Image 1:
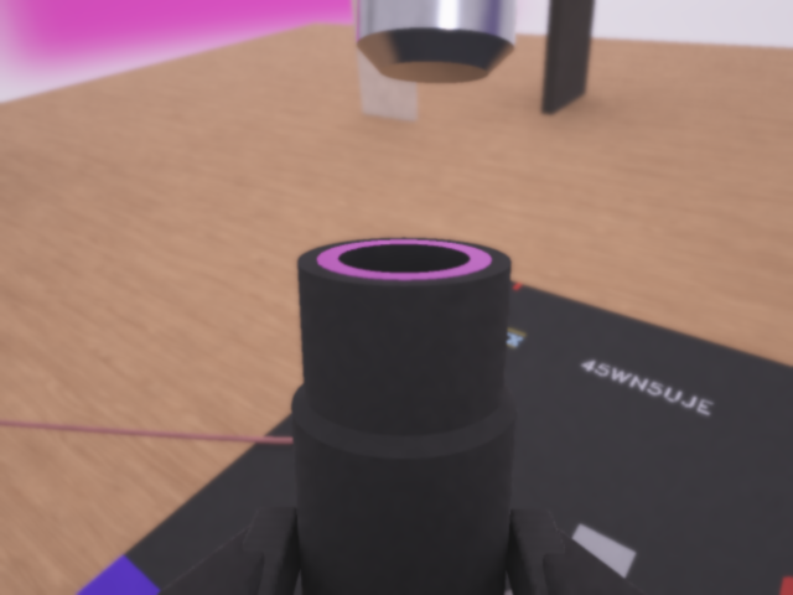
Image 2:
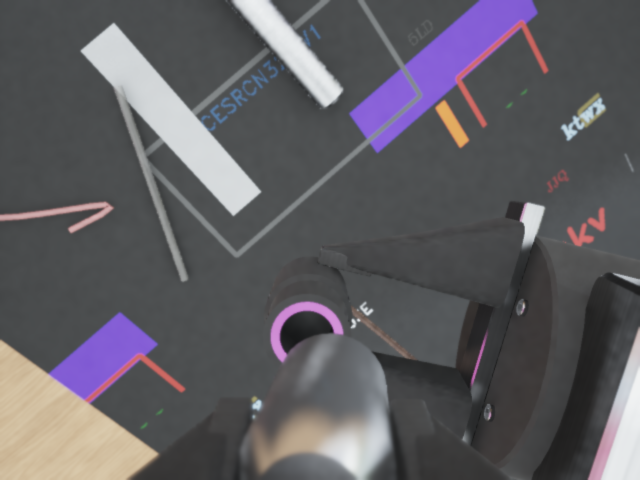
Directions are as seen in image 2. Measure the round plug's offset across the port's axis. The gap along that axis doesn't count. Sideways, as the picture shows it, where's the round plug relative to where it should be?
Too far right
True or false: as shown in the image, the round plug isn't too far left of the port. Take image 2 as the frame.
True
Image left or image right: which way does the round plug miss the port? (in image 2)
Image right
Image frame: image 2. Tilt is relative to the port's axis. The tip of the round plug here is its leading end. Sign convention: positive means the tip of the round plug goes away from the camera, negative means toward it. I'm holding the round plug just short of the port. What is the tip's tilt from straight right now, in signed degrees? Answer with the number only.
4
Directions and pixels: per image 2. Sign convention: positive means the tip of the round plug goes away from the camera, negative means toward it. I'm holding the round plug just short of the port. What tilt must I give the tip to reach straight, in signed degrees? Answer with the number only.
-4
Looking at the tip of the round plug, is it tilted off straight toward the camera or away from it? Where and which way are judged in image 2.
Away
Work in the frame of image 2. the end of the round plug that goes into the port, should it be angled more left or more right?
left
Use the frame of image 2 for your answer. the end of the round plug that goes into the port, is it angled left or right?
right
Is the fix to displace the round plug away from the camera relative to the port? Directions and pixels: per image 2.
Yes
